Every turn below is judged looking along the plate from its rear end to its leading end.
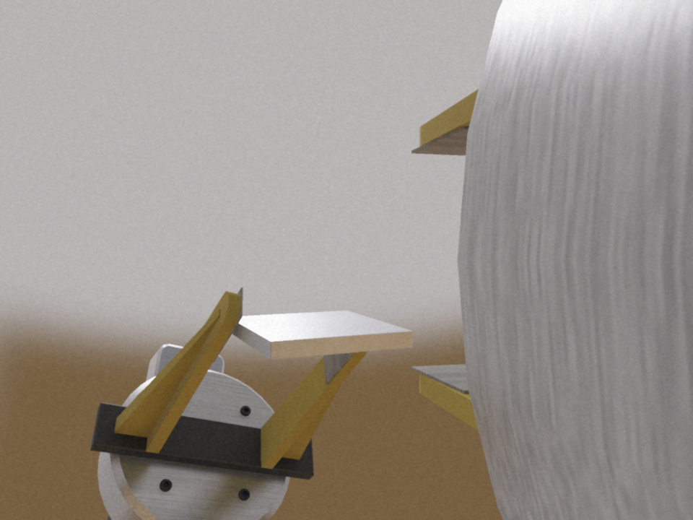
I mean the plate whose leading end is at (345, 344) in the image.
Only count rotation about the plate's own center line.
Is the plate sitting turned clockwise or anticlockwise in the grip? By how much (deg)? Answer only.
clockwise, 16.0°
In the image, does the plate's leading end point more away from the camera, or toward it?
toward
